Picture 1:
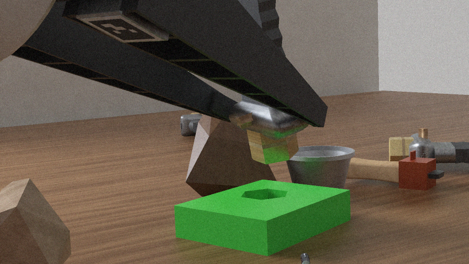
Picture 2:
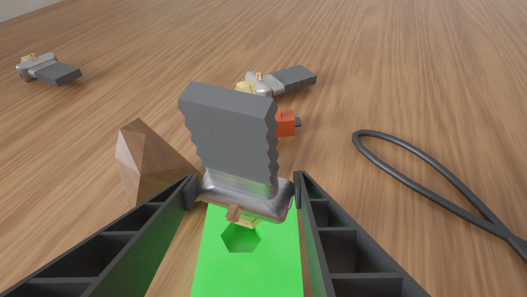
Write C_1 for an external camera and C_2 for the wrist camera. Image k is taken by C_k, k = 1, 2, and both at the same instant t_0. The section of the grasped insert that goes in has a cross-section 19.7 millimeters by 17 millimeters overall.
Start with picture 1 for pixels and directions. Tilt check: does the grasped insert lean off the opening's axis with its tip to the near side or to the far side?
far side
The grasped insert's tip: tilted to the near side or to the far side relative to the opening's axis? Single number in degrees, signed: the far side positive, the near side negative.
+10
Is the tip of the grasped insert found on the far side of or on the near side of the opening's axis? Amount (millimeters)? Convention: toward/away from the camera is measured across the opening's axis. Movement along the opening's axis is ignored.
1 mm to the near side
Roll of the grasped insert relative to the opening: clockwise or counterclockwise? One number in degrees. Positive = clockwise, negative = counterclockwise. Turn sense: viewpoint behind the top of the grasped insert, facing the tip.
+19
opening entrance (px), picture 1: (264, 194)
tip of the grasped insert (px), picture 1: (275, 155)
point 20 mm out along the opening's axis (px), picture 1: (262, 146)
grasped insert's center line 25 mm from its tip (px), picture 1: (265, 97)
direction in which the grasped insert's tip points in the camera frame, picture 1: [0.19, 0.94, 0.29]
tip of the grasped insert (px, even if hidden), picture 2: (249, 209)
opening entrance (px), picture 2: (242, 235)
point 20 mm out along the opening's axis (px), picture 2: (237, 208)
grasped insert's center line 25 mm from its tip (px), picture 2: (243, 180)
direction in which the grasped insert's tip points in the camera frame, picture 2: [0.04, 0.59, 0.81]
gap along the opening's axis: 16 mm
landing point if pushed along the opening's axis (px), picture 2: (252, 230)
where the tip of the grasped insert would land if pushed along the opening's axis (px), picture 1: (277, 194)
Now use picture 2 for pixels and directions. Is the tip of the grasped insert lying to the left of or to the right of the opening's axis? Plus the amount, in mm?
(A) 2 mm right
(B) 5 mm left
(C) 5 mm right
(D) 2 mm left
C
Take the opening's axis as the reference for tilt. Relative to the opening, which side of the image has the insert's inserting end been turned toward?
Right
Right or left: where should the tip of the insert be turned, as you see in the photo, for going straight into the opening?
left
